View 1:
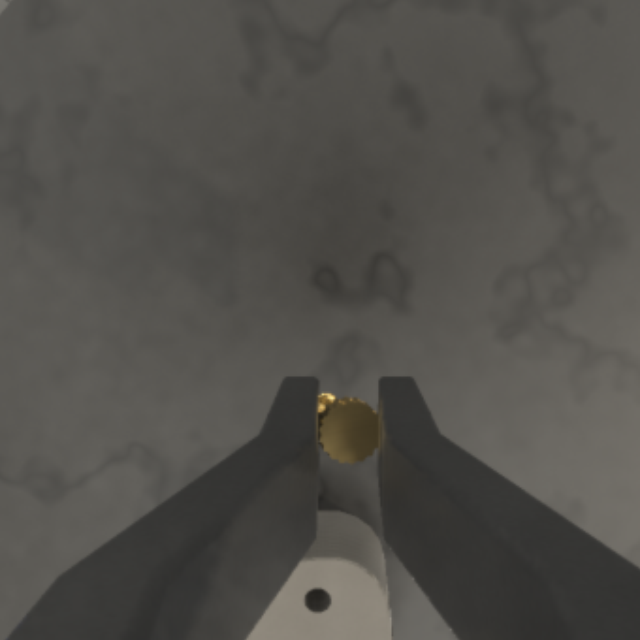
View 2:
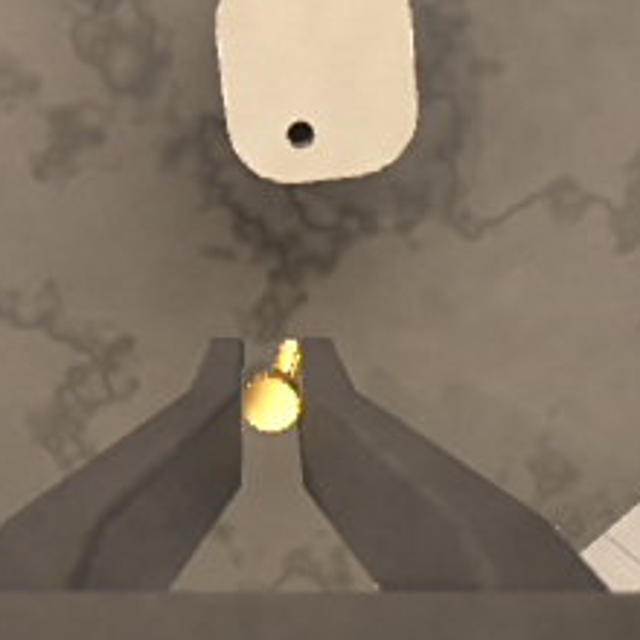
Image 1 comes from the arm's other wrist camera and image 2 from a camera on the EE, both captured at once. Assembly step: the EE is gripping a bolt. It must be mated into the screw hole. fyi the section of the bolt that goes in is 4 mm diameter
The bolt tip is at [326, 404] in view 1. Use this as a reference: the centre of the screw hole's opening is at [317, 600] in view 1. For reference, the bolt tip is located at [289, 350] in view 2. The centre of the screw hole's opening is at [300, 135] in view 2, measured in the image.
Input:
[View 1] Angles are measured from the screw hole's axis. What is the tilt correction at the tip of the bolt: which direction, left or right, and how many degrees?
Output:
Right, 10.2°

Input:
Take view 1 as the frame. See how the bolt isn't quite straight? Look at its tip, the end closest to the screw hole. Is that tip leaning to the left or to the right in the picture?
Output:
Left

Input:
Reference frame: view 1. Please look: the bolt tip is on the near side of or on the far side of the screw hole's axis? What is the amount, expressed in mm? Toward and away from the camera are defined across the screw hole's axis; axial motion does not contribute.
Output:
near side, 38.3 mm

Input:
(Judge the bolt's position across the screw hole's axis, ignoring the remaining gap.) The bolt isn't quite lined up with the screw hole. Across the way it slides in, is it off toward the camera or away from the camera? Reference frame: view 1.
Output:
toward

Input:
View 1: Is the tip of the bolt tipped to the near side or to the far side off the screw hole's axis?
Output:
far side

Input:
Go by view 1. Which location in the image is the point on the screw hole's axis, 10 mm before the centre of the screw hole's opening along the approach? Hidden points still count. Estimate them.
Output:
[316, 629]

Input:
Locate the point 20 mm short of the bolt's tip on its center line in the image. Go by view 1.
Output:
[349, 430]

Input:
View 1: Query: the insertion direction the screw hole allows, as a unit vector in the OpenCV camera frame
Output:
[0.00, -0.27, 0.96]

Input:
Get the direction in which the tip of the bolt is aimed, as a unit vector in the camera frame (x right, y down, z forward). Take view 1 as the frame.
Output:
[-0.18, -0.15, 0.97]

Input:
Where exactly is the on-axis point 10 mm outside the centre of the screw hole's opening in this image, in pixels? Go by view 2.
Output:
[303, 140]

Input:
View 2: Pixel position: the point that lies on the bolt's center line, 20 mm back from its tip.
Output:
[270, 400]

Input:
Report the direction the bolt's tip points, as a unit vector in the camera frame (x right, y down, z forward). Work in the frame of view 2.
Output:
[0.18, -0.38, 0.91]

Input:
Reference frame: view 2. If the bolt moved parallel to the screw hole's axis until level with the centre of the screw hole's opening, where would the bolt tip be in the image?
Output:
[289, 344]

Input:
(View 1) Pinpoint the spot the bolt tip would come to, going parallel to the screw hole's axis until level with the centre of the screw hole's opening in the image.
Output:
[326, 398]
